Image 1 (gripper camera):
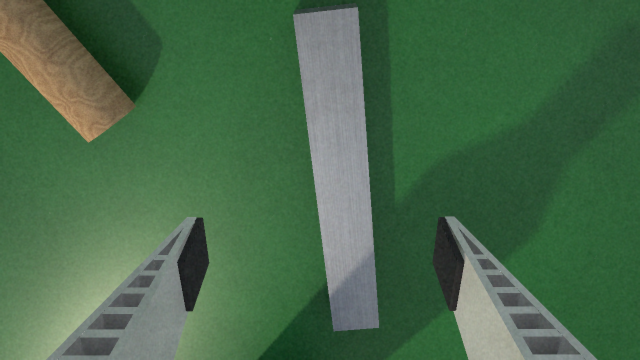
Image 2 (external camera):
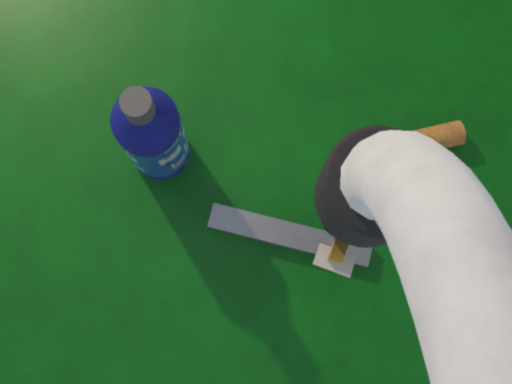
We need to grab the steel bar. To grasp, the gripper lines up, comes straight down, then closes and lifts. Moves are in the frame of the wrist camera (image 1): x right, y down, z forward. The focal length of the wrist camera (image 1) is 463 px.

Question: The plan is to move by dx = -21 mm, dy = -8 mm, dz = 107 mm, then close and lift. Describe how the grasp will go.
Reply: A finger hits the steel bar on the way in.

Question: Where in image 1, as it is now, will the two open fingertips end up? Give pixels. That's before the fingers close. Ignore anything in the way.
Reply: (216, 197) and (342, 197)

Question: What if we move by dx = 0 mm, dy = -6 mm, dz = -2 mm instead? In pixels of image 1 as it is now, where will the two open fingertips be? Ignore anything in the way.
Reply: (205, 220) and (436, 220)

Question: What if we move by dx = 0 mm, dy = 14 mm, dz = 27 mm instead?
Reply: (226, 270) and (415, 270)
